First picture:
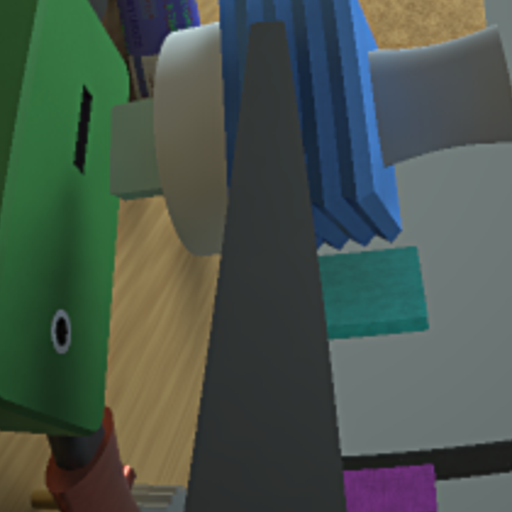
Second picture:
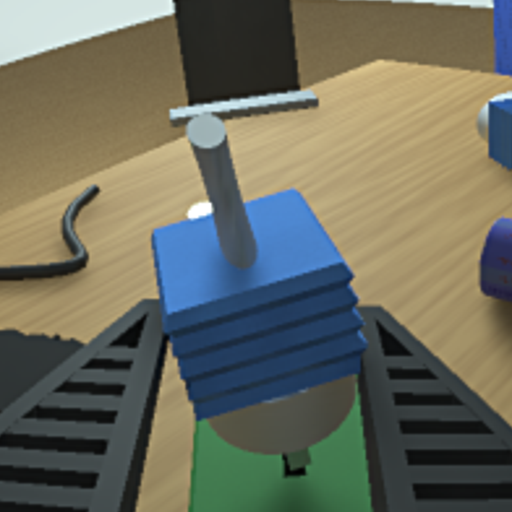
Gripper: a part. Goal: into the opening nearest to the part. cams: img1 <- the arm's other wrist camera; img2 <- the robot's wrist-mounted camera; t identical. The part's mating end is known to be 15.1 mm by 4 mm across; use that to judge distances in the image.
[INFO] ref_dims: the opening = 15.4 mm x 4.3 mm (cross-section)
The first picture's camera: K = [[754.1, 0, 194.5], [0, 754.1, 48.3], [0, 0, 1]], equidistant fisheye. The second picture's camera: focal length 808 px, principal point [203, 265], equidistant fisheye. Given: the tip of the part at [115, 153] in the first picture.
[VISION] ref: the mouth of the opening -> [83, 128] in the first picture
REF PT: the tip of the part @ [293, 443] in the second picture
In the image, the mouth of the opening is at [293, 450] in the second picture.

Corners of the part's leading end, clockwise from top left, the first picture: [111, 108], [121, 116], [120, 198], [109, 192]
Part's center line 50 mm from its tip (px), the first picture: [429, 97]
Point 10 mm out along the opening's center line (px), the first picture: [139, 122]
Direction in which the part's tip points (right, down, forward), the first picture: [-0.92, 0.20, 0.33]
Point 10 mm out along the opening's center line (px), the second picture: [289, 410]
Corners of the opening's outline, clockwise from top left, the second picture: [280, 427], [301, 425], [306, 475], [283, 477]
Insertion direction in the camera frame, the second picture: [0.14, 0.88, 0.45]
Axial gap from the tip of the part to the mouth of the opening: 6.2 mm
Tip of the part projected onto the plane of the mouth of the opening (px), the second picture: [295, 467]
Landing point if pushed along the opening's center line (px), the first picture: [80, 156]
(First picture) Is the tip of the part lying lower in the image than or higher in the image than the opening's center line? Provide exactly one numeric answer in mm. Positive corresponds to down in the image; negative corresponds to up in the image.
4.5
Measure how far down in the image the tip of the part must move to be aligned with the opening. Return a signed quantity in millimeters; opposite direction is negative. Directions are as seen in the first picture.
-4.5
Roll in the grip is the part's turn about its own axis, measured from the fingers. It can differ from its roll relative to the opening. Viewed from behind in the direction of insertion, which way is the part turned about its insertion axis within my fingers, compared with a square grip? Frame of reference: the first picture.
Anticlockwise
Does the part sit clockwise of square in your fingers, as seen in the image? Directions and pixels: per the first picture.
No
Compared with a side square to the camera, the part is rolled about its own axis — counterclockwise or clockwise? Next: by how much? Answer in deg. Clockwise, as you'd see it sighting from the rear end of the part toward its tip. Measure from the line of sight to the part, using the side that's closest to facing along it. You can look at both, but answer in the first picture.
Clockwise, 22°
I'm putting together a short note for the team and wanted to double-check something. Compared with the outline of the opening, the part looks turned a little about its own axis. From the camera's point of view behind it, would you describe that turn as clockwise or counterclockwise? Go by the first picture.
Counterclockwise
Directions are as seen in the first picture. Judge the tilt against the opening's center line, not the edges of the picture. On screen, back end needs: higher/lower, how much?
Lower, 4°
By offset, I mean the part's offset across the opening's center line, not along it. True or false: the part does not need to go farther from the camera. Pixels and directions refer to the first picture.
False
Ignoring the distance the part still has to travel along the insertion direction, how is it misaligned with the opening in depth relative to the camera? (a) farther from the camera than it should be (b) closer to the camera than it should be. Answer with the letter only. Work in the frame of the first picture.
b
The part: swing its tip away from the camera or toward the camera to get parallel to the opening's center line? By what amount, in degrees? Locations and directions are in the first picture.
Toward, 7°
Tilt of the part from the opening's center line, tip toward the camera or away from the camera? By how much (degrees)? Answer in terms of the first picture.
Away, 7°
